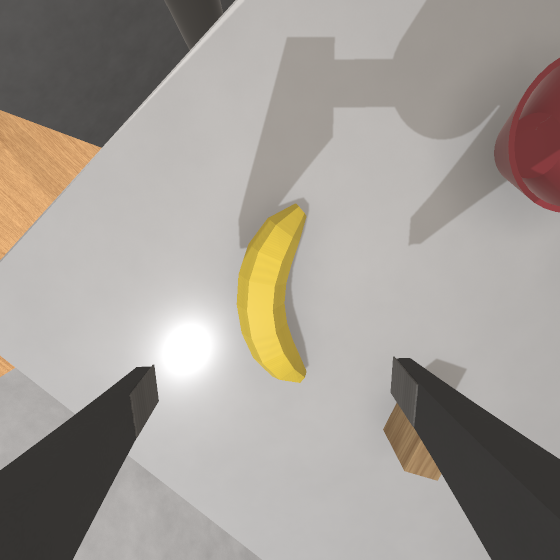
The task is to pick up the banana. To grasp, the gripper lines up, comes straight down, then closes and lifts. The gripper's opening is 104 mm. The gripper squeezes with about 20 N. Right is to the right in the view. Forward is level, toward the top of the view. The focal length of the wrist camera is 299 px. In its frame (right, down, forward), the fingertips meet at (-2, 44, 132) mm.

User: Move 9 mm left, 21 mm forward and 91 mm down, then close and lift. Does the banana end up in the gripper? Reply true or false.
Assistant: true
